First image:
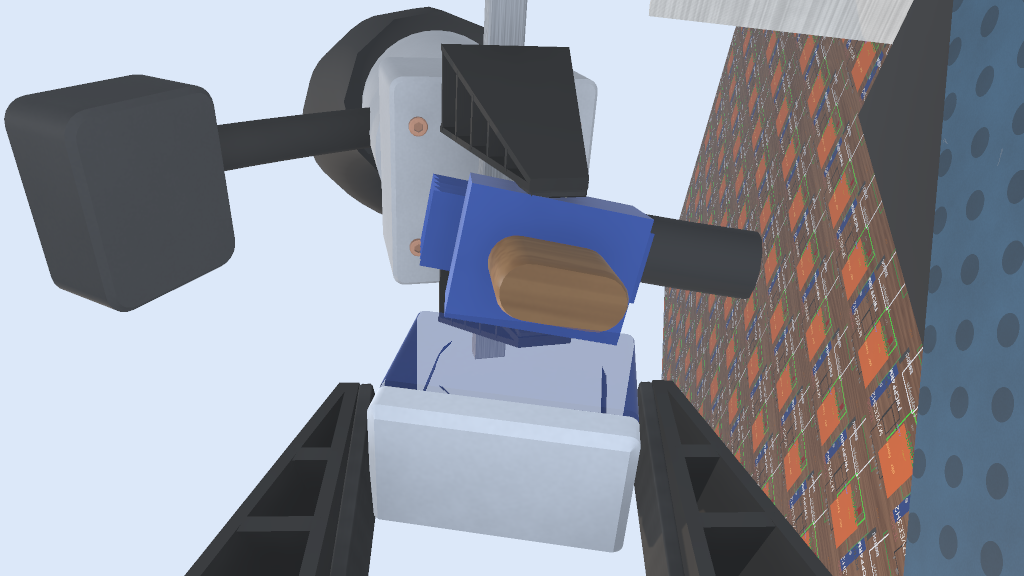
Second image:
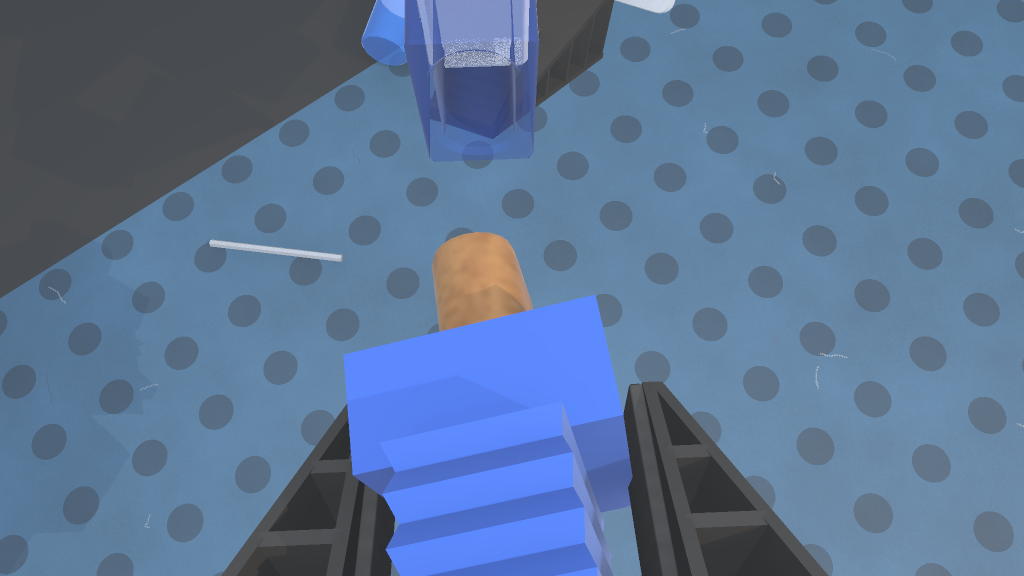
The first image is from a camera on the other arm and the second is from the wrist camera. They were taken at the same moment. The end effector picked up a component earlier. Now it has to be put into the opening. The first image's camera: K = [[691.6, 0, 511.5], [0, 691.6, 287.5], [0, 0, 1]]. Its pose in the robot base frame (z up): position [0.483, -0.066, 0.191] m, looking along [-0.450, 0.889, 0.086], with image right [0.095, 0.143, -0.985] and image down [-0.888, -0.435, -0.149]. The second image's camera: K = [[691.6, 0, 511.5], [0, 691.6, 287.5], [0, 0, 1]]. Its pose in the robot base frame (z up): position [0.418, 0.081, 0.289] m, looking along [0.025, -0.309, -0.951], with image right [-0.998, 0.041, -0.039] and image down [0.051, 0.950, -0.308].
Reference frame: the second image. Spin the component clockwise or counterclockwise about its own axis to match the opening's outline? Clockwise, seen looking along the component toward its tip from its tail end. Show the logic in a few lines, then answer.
Across its tip, its midline runs from (447, 289) to (520, 272)
Matched to the opening, that would run from (446, 286) to (521, 275)
So it's rolled about 9° counterclockwise
Final answer: Clockwise

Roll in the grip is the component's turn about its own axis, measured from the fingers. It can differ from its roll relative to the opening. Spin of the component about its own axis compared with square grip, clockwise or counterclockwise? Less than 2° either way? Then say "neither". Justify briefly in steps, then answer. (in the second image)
Across its tip, its midline runs from (447, 289) to (520, 272)
Square in the fingers, that would run from (446, 286) to (521, 275)
So it's rolled about 10° counterclockwise
Final answer: Counterclockwise

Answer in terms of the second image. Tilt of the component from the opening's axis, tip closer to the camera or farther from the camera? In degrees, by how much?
14° farther

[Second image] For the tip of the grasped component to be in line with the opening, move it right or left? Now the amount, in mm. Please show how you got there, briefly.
Tip at (484, 280), opening at (477, 109)
Gap along the axis ≈ 26.1 mm
Pushed straight in, it lands at (479, 126)
Its miss has a component of 1.9 px right
Scale that way ≈ 6.4 px/mm
Offset = 1.9 / 6.4 = 0.3 mm
Final answer: 0.3 mm left

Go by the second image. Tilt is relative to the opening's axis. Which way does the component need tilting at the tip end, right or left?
Right

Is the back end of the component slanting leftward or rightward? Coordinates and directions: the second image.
It slants rightward.

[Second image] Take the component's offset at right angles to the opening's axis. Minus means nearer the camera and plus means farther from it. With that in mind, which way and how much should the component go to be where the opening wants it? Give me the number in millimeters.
-4.9 mm

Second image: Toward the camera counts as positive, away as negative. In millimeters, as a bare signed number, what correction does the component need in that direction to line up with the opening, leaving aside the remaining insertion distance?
4.9

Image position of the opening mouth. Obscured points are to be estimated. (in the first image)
(521, 372)

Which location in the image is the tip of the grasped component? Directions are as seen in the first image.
(564, 299)

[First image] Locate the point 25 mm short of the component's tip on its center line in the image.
(542, 258)

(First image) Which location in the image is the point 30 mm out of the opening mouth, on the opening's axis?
(539, 286)

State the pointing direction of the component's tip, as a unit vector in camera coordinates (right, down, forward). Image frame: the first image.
[0.11, 0.34, -0.93]

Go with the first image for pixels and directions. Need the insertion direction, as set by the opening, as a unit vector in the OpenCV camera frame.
[-0.13, 0.44, -0.89]

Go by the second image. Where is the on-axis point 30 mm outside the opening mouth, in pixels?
(482, 295)

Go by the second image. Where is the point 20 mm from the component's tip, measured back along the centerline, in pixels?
(504, 406)

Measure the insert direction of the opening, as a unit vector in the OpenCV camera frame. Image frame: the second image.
[-0.04, -0.95, 0.32]

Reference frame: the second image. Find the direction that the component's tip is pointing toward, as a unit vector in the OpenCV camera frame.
[-0.16, -0.83, 0.53]

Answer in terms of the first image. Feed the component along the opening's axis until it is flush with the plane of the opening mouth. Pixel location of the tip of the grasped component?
(553, 377)

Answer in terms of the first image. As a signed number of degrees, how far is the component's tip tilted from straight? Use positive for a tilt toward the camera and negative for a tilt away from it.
+8°
